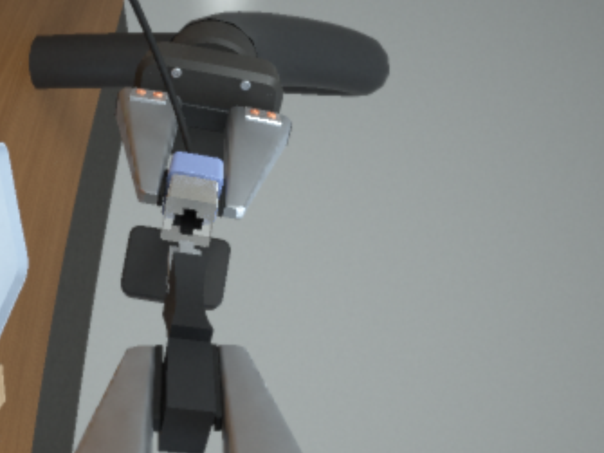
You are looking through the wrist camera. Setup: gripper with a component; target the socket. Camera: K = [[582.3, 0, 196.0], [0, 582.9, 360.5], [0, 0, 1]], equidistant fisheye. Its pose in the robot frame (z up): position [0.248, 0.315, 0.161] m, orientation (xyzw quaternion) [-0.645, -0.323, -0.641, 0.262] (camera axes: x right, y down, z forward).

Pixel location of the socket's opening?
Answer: (188, 222)
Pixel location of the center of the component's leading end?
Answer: (184, 253)
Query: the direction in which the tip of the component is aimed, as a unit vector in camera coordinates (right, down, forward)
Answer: [-0.02, -0.67, 0.75]
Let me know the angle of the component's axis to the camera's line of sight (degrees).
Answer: 31
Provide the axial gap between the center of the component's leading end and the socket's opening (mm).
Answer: 18
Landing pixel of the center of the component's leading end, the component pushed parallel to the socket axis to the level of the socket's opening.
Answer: (188, 225)
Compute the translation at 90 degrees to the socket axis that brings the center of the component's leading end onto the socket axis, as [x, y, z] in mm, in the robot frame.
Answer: [-1.4, 0.0, -0.1]
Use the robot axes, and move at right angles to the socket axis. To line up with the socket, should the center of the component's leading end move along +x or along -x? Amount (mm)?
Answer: 1 mm -x
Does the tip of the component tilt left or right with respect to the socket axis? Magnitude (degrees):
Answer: 4° left
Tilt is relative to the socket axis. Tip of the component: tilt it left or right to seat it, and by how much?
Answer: Right by 4°
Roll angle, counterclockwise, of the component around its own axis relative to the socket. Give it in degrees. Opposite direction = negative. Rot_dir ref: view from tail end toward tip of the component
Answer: 0
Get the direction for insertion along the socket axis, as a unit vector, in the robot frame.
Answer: [0.00, 1.00, -0.03]
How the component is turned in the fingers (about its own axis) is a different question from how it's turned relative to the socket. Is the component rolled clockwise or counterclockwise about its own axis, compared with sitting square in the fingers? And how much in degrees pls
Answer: 10° clockwise
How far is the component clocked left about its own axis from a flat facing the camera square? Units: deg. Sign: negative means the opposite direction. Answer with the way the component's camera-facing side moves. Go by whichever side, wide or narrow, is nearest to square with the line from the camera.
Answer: -10
